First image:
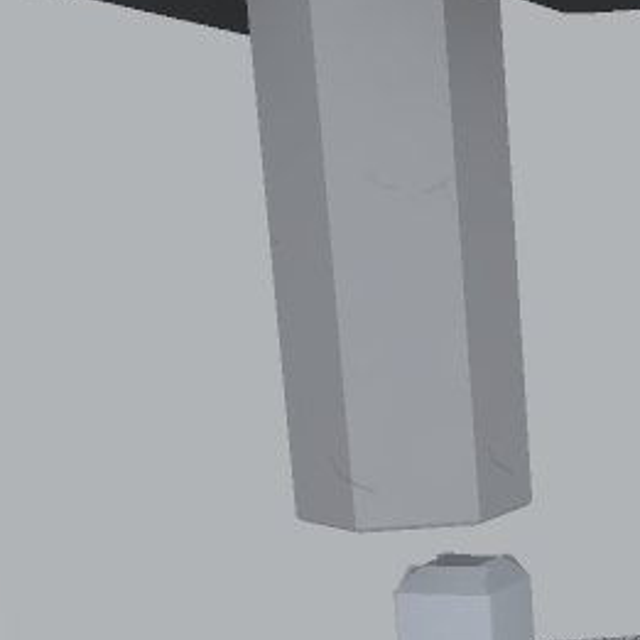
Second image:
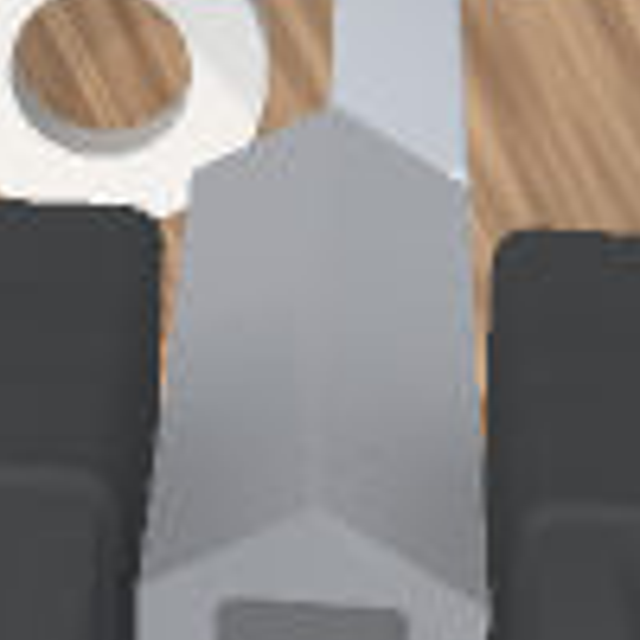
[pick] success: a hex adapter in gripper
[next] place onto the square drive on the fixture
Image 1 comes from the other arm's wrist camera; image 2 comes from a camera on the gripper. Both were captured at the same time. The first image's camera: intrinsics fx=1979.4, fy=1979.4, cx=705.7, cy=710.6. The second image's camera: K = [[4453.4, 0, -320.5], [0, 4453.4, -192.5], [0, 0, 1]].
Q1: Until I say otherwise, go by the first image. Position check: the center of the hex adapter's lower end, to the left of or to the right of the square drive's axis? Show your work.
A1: Leading end at (415, 513), square drive at (461, 560)
Gap along the axis ≈ 2.7 mm
Pushed straight on, it lands at (419, 557)
Its miss has a component of 41.8 px left
Scale that way ≈ 16.8 px/mm
Offset = 41.8 / 16.8 = 2.5 mm
So: left

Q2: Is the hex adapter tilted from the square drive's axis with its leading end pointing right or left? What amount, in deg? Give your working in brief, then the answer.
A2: Leading end at (415, 513)
20 mm back along its center line: (388, 168)
If it were straight, that would be at (388, 168)
The difference has a component of 0.0 px right
At about 17.59 px/mm, that's 0.0 / 17.59 = 0.0 mm
Its rear end leans asin(0.0 / 20) = 0° that way
So: 0°

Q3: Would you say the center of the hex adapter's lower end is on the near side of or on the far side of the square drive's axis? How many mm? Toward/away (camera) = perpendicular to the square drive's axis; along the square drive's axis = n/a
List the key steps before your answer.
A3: The first image: leading end at (415, 513), square drive at (461, 560)
The second image: leading end at (326, 251), square drive at (396, 245)
Let g be the gap along the axis, d the offset away from the first image's camera, and s the offset to the right in the first image
s ≈ -2.5 mm
In the first image it looks 3.0 mm out along the axis: 0.98 g + 0.18 d = 3.0
In the second image it looks 0.3 mm out along the axis: 0.35 g - 0.84 d - 0.41 s = 0.3
Solving: g = 2.7 mm, d = 2.0 mm
So: far side, 2.0 mm
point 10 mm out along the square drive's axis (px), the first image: (448, 391)
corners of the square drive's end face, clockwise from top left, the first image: (402, 567), (441, 551), (518, 553), (481, 570)
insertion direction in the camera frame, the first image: [0.04, 0.96, 0.26]
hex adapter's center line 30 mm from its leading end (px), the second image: (315, 529)
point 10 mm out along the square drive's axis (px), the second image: (396, 327)
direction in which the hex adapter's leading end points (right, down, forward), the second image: [0.15, -0.26, 0.95]
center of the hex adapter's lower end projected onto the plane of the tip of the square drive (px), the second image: (327, 230)
